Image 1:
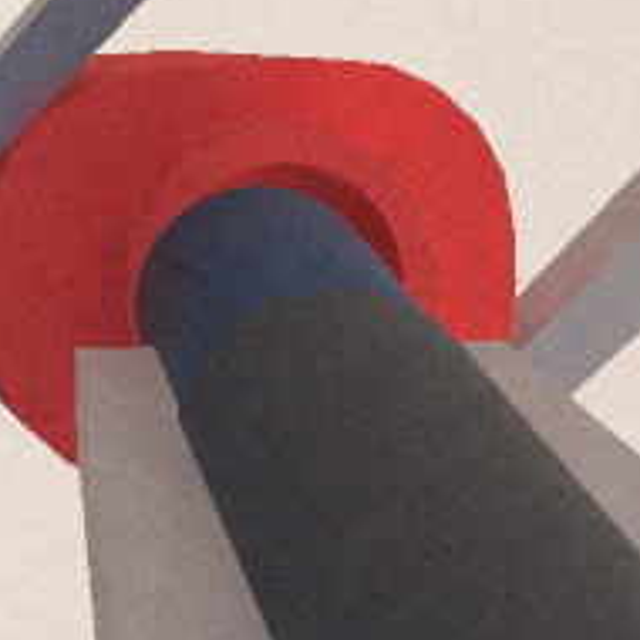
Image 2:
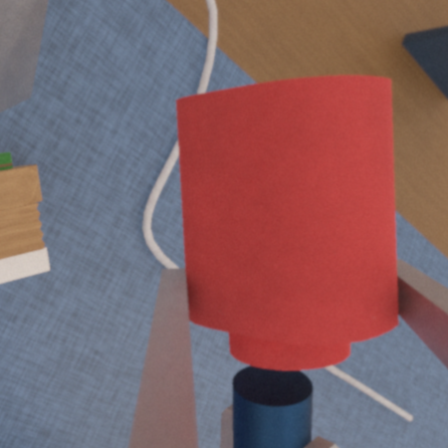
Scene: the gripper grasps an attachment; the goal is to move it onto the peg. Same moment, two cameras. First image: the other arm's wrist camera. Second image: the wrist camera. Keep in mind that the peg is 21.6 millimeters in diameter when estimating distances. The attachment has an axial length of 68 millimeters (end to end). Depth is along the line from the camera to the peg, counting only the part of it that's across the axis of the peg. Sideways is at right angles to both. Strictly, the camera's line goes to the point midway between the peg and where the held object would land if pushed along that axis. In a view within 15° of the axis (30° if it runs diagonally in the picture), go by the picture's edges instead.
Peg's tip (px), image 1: (257, 304)
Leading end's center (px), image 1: (283, 286)
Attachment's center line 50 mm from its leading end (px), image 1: (146, 231)
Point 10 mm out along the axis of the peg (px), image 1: (240, 274)
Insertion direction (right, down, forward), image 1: [-0.05, 0.20, -0.98]
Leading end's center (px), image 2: (288, 351)
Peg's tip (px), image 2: (272, 383)
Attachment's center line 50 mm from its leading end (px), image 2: (280, 161)
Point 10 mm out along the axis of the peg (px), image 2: (272, 350)
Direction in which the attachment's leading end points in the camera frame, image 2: [0.06, 1.00, 0.07]
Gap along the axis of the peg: 11 mm
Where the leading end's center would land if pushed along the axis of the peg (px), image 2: (288, 387)
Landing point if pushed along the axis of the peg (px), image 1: (304, 318)

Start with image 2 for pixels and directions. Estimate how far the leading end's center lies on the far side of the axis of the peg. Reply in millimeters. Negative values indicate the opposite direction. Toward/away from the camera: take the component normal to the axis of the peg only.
-1

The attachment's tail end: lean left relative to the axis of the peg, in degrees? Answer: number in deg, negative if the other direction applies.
3.2

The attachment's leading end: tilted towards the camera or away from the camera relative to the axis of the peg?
Towards

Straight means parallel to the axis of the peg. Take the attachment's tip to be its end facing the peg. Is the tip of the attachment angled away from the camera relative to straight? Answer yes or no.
no

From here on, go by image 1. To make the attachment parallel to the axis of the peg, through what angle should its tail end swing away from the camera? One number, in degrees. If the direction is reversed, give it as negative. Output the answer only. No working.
-2.1
